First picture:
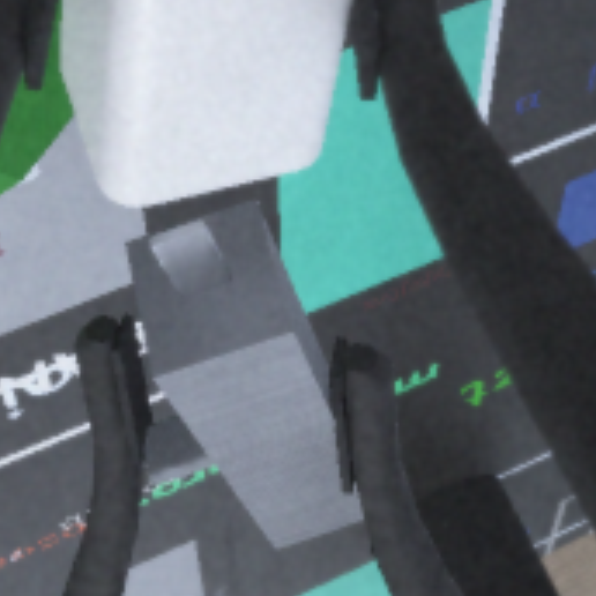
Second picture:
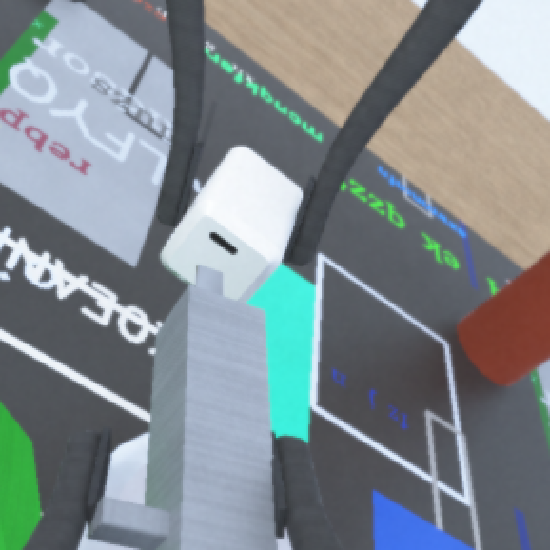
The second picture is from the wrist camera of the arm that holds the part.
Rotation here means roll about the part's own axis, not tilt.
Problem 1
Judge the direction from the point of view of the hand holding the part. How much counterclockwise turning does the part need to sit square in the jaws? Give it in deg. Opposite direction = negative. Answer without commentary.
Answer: +24

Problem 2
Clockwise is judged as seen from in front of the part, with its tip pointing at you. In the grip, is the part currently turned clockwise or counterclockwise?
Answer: counterclockwise
